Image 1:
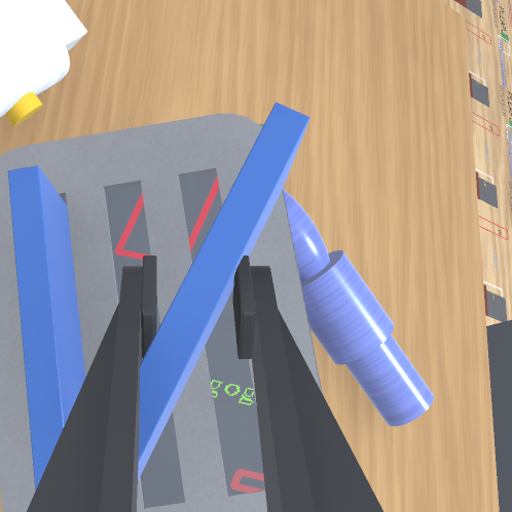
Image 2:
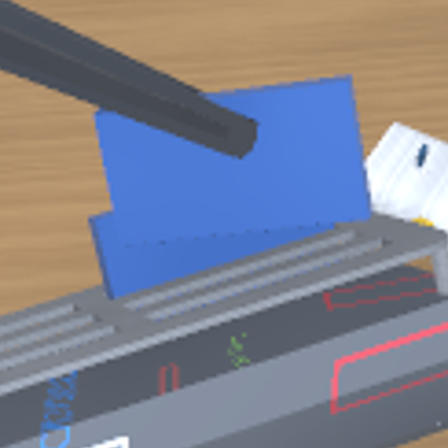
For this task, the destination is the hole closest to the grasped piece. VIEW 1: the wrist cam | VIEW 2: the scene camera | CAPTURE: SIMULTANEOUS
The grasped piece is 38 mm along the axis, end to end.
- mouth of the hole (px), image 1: (221, 322)
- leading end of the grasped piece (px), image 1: (196, 326)
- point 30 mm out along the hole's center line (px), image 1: (217, 297)
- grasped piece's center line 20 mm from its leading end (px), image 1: (200, 307)
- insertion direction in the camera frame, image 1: [0.09, 0.30, 0.95]
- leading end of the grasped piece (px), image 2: (244, 229)
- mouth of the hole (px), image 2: (270, 278)
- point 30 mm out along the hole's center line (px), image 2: (246, 172)
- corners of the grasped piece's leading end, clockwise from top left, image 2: (125, 238), (373, 211), (369, 219), (119, 246)
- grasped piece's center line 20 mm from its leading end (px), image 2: (231, 159)
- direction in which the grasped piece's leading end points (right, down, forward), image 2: [0.21, 0.93, 0.32]
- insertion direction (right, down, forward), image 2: [0.24, 0.94, 0.23]
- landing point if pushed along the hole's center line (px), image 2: (255, 278)
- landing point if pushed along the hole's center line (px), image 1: (200, 336)

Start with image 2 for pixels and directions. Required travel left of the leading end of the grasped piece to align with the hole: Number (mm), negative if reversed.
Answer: -3.9

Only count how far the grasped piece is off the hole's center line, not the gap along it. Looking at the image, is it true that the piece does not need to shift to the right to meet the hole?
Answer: No

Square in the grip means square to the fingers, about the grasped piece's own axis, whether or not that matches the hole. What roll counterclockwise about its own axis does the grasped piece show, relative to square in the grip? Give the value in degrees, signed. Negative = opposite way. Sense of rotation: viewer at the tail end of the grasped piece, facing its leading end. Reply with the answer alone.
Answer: -27

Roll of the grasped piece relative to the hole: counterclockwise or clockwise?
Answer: clockwise

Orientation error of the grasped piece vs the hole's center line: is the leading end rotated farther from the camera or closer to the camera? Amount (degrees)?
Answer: 5 deg farther

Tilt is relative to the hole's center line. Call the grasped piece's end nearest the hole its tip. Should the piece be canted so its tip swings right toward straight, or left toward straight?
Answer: Right

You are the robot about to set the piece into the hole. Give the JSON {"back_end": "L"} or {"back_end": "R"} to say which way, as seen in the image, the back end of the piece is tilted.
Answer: {"back_end": "R"}

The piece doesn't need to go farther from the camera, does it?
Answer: No, it doesn't.

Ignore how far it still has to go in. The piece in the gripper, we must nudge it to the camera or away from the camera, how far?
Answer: To the camera, 4.1 mm.

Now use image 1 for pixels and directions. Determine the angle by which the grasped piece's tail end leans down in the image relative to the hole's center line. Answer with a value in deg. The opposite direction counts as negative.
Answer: -1

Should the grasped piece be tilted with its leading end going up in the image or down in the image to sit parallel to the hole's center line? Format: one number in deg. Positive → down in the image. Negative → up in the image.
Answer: -1
